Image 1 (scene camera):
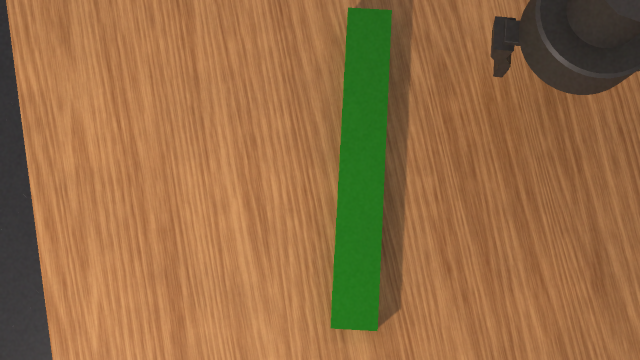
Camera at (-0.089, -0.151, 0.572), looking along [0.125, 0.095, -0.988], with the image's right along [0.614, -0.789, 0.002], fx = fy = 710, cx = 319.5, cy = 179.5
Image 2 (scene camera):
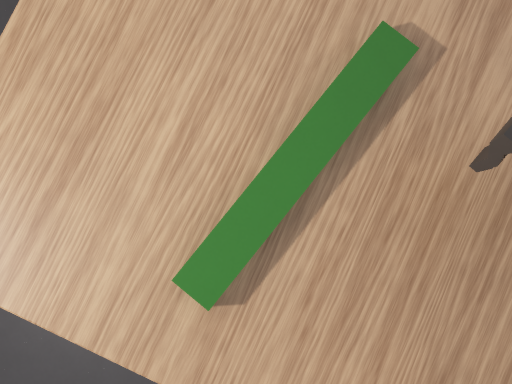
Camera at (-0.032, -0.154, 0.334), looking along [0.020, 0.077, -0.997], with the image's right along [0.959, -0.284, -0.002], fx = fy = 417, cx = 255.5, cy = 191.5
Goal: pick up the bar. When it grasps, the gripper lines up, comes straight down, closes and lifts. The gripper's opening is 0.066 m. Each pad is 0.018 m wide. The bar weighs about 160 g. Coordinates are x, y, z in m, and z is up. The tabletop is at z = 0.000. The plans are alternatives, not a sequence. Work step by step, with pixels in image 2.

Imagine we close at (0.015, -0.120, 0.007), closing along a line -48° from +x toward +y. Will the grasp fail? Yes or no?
Open fingertips: (265, 145) and (337, 188)
Their height above the table: 0.007 m
Way in: clear.
The fingers overlap it by 0.011 m from their tips.
Width at the pads: 0.038 m
Once gripped, the pads press on it about 5° from head-on.
Weight: about 160 g
Center of mass: (296, 163), 0.001 m horizontally from the middle of where it's gripped
The pads can hold that.
Answer: No

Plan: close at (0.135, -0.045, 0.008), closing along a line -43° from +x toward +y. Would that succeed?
Open fingertips: (379, 19) and (453, 54)
Their height above the table: 0.008 m
Way in: clear.
The fingers overlap it by 0.011 m from their tips.
They only catch its edge, so the first finger pushes it aside.
Answer: No
